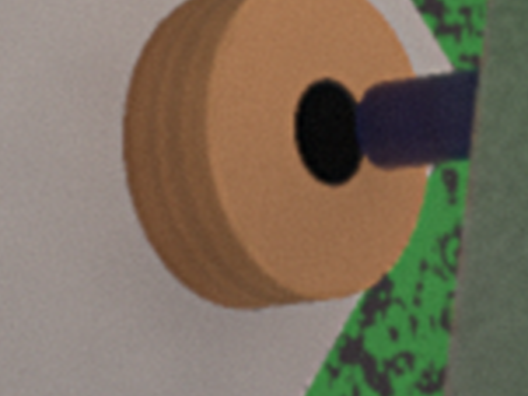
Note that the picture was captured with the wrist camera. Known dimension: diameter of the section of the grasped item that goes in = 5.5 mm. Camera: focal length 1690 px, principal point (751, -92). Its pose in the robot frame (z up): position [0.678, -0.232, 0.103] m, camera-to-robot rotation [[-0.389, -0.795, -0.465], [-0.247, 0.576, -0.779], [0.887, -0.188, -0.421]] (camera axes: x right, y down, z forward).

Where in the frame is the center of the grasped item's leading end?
(381, 126)
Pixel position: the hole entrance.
(330, 132)
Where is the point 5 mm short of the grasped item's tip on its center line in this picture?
(450, 117)
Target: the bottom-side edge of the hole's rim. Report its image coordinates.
(338, 181)
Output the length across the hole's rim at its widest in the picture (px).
100
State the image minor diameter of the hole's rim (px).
66
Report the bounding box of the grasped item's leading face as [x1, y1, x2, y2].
[354, 82, 407, 171]
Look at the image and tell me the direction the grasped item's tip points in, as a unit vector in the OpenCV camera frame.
[-0.92, 0.16, 0.37]
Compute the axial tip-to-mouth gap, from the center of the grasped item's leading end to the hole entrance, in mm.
2
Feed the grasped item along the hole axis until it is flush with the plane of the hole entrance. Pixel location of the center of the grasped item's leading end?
(350, 132)
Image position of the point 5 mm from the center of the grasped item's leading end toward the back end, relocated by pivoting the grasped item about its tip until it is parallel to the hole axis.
(447, 115)
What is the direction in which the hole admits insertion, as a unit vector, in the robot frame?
[0.00, 0.00, -1.00]
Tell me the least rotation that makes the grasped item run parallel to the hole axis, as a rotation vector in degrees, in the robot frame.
[-2, 3, 0]
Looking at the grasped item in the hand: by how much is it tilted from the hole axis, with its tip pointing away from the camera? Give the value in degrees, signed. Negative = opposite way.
-4
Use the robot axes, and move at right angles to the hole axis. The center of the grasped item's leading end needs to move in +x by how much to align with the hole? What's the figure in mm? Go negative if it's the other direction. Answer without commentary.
1
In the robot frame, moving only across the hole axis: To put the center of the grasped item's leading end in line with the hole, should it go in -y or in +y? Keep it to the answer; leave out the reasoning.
+y
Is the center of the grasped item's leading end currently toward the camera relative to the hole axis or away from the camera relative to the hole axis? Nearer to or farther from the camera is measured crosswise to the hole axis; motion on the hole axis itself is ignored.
away
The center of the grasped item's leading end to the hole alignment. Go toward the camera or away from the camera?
toward
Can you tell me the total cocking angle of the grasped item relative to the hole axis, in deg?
4
